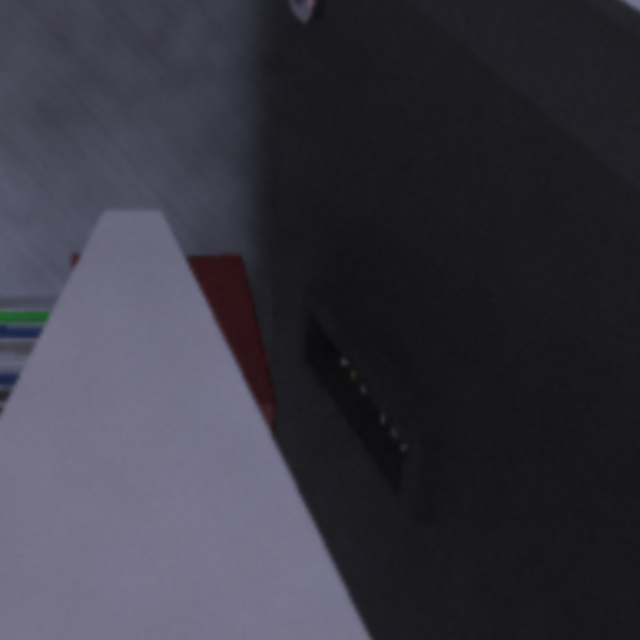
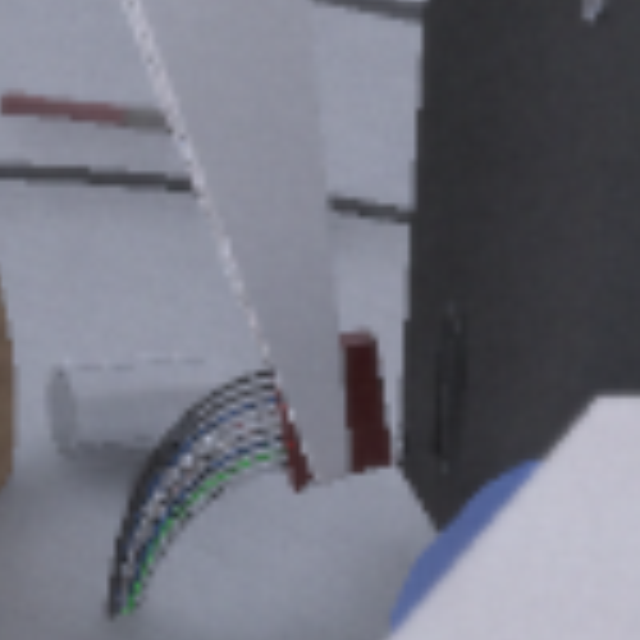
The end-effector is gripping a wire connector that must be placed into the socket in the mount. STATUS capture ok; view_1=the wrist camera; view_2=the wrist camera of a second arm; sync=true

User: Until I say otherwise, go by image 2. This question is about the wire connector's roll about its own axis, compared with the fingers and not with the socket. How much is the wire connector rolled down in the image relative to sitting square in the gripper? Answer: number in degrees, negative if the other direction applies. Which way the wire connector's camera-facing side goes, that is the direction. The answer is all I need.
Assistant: 5

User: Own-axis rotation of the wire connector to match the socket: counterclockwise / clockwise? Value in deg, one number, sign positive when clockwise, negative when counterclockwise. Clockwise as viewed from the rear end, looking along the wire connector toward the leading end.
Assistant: -5

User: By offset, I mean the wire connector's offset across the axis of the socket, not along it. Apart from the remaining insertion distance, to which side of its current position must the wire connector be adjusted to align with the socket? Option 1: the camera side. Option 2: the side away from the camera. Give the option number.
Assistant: 1

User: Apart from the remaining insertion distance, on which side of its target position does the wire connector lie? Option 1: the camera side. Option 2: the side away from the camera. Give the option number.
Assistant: 2

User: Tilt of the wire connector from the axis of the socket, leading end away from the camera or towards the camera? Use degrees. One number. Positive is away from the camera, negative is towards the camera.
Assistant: -3

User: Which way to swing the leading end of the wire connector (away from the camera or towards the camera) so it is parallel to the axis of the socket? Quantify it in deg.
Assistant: 3 deg away

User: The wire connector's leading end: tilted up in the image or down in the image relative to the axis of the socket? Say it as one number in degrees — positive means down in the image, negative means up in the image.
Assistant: -11

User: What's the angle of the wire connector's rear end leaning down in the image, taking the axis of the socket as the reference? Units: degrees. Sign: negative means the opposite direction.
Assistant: 11
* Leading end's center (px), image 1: (258, 345)
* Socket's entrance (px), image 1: (350, 398)
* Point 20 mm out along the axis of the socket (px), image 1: (112, 438)
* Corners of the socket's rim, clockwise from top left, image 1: (307, 307), (405, 446), (399, 500), (304, 357)
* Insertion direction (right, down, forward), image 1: [0.97, -0.13, 0.21]
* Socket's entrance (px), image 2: (441, 387)
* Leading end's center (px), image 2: (382, 397)
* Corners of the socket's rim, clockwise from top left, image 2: (441, 311), (450, 322), (440, 461), (432, 449)
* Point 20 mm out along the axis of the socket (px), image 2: (295, 387)
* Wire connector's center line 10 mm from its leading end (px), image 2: (311, 412)
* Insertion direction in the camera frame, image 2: [0.95, -0.04, 0.30]
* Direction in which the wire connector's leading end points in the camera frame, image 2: [0.95, -0.22, 0.22]
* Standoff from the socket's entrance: 7.1 mm
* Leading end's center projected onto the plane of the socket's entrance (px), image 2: (432, 397)
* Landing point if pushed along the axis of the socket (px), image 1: (340, 332)
